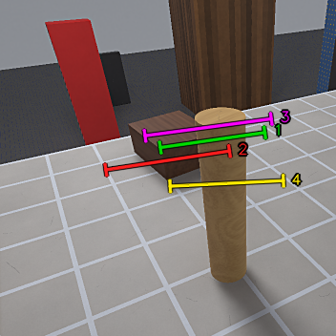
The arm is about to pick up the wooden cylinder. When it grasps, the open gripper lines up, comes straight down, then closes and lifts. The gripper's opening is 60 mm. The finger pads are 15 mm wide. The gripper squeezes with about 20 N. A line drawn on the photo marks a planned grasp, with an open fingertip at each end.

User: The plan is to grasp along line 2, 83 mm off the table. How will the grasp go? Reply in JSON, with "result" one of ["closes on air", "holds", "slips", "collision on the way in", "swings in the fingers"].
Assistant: {"result": "collision on the way in"}
